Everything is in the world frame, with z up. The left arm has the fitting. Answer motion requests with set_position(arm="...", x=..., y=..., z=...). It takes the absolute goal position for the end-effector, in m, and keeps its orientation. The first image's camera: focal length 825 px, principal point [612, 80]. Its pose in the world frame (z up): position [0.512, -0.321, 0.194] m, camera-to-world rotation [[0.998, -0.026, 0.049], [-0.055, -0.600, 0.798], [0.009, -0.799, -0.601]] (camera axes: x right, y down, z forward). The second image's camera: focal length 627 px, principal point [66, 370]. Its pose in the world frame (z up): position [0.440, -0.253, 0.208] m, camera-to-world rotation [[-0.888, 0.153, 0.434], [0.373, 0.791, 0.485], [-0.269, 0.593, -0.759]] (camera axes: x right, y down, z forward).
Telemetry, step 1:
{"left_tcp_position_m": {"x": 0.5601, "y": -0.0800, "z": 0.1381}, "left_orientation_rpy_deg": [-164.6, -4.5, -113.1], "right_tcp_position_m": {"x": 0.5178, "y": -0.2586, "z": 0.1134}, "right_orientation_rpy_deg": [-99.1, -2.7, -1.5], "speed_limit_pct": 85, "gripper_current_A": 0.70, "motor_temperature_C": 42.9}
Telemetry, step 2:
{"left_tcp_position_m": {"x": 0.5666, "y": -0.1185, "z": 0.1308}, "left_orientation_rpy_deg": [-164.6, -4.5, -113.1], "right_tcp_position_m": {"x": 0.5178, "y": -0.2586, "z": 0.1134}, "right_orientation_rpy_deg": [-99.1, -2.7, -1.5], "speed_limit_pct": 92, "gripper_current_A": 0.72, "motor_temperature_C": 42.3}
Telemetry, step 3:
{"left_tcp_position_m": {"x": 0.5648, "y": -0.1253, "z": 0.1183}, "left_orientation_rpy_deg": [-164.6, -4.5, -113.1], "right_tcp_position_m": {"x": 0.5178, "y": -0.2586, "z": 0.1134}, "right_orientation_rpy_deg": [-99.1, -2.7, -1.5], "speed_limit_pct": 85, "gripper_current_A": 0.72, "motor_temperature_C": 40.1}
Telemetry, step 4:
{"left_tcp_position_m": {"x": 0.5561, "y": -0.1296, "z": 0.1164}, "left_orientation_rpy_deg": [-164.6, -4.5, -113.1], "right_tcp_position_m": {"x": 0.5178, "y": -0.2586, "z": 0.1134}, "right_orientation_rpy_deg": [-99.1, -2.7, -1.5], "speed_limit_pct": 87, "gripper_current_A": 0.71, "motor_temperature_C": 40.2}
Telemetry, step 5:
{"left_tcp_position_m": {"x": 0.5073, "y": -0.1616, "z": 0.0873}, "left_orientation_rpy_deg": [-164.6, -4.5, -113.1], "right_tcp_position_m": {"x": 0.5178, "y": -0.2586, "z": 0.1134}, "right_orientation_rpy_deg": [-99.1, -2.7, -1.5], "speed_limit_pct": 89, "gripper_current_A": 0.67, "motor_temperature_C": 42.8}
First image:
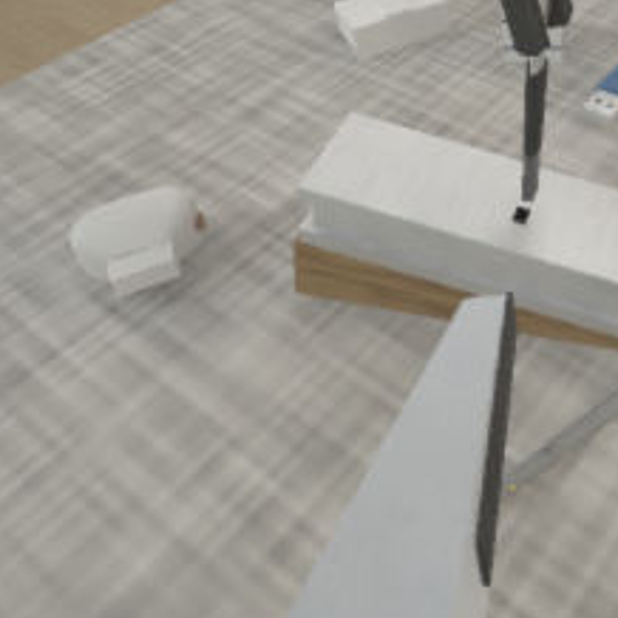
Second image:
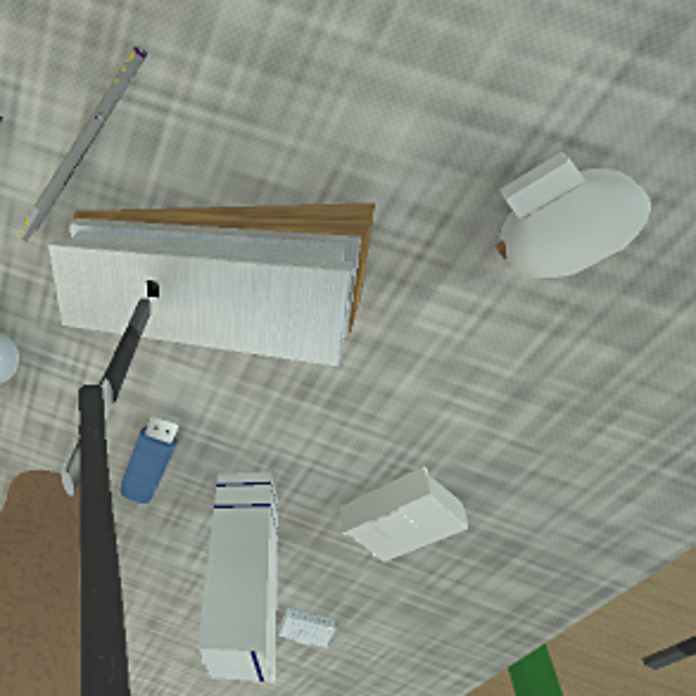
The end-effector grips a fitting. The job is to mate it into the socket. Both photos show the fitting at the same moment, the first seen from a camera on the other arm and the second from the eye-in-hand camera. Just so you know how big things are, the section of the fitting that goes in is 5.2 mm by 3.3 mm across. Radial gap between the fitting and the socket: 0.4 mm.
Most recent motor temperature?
42.8 C

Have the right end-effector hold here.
set_position(arm="right", x=0.5178, y=-0.2586, z=0.1134)

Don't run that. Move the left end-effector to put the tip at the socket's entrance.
set_position(arm="left", x=0.5049, y=-0.1642, z=0.0826)
